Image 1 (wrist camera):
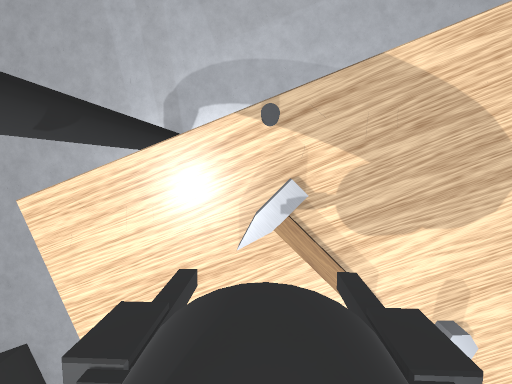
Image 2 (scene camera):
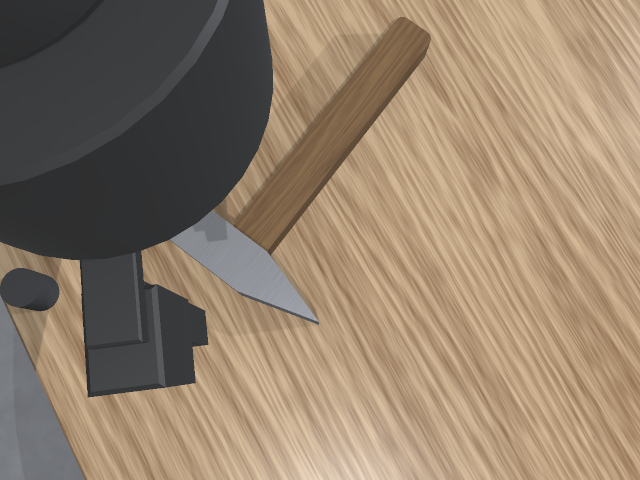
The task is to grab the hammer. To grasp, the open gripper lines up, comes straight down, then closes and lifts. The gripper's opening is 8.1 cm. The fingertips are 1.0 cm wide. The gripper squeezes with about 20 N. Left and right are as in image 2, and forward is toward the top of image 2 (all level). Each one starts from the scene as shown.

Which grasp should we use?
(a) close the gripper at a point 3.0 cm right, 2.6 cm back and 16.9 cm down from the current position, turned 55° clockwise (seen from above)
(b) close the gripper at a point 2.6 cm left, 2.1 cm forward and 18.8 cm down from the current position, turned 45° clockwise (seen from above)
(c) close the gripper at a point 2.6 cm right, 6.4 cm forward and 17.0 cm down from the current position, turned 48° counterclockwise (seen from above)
(b)
